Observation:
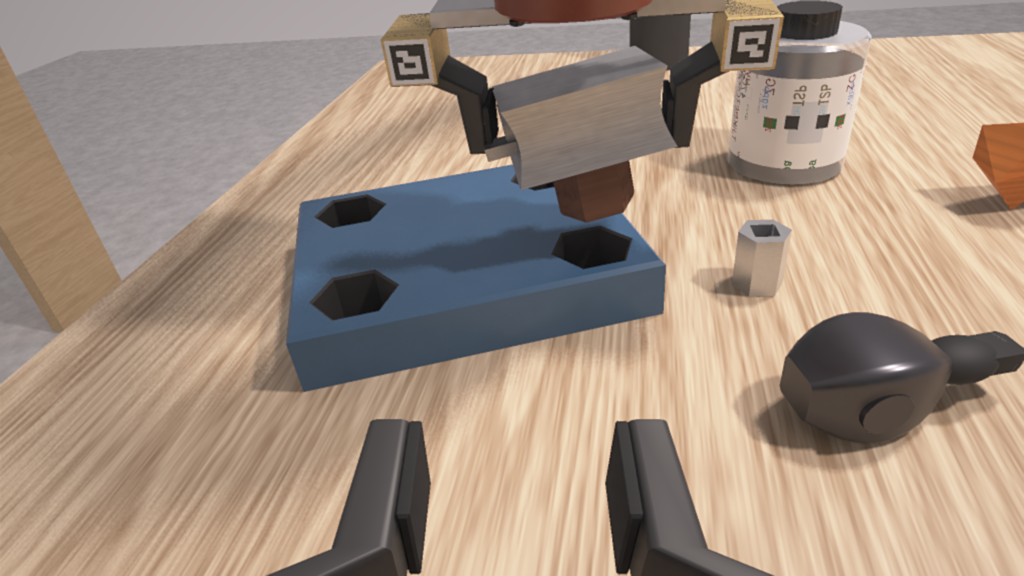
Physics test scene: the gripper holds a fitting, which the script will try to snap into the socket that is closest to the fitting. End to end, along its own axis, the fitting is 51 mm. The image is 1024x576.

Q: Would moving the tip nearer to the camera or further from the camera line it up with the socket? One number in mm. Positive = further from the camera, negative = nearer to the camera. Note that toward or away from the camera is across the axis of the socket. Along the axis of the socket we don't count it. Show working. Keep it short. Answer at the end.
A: Tip at x=598, y=205, socket at x=592, y=246
Gap along the axis ≈ 17.0 mm
Pushed straight in, it lands at x=598, y=242
Its miss has a component of 3.7 px further from the camera
Scale that way ≈ 1.25 px/mm
Offset = 3.7 / 1.25 = 3.0 mm
Answer: -3.0
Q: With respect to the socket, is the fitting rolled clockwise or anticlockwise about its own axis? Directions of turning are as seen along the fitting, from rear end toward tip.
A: clockwise
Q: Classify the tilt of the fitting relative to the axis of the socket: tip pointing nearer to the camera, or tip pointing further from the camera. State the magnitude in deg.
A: 3 degrees nearer
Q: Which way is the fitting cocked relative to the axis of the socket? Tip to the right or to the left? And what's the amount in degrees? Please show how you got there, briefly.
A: Tip at x=598, y=205
50 mm back along its center line: x=573, y=80
If it were straight, that would be at x=596, y=79
The difference has a component of 23.2 px to the left
At about 2.82 px/mm, that's 23.2 / 2.82 = 8.2 mm
Its rear end leans asin(8.2 / 50) = 9° that way, so its tip points to the right
Answer: 9 degrees right
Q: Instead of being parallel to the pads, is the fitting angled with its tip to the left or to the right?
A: right
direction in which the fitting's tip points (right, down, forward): [0.25, 0.83, 0.49]
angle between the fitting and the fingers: 12 degrees
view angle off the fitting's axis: 66 degrees
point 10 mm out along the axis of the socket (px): x=591, y=224
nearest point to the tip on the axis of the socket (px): x=591, y=209
